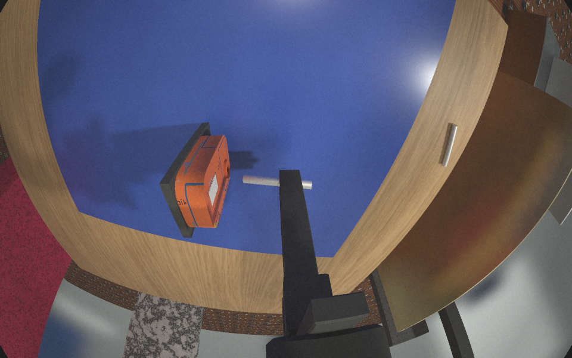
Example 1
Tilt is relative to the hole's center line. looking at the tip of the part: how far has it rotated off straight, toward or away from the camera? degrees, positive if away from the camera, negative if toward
+8°
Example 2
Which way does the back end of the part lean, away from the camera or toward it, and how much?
Toward the camera, 8 degrees.
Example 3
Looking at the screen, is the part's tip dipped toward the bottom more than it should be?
No
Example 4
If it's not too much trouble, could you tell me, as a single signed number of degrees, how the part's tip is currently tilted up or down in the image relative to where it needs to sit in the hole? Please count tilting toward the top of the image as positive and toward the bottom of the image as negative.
+6°
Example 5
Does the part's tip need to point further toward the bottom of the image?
Yes
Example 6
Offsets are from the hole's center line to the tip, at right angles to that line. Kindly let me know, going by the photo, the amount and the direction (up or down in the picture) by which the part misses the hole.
Down, 7.8 mm
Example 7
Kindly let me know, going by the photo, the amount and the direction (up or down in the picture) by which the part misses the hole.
Down, 7.8 mm
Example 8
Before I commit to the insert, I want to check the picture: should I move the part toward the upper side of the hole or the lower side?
Move it toward the upper side in the picture.
